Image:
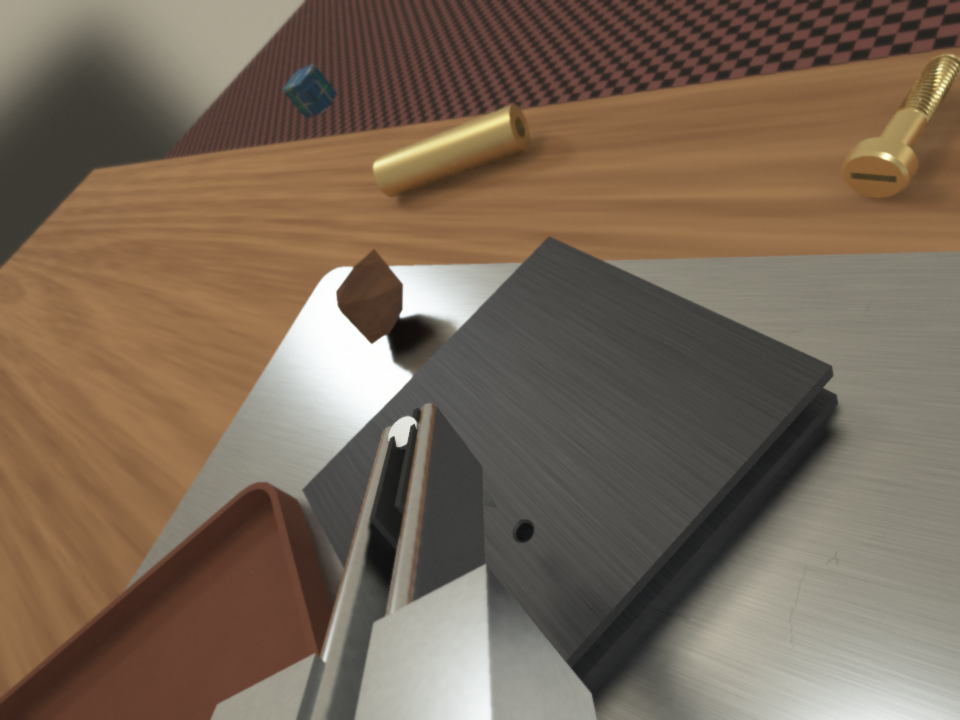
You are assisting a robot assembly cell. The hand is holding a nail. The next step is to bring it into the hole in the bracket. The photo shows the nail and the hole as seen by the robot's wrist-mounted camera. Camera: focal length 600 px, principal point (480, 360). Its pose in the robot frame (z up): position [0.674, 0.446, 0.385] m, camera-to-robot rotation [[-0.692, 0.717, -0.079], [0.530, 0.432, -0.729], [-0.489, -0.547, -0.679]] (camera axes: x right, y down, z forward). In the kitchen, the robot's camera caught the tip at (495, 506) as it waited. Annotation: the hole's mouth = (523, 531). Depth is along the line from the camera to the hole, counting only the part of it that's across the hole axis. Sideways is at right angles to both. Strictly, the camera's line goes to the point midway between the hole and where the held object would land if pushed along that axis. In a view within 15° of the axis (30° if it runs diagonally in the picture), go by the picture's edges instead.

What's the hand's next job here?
It's lined up and straight, so guide it straight in.
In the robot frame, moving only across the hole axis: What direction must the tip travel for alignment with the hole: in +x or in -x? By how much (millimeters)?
0.3 mm +x
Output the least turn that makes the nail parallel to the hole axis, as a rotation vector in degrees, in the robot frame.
[0, 0, 0]
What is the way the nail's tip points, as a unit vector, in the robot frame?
[0.00, 0.00, -1.00]
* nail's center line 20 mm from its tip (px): (444, 465)
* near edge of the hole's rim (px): (529, 536)
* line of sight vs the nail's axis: 36.7 degrees
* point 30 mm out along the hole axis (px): (452, 474)
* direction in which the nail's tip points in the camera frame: [0.49, 0.55, 0.68]
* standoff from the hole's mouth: 12.8 mm
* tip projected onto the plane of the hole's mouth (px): (522, 528)
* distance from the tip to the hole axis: 0.6 mm
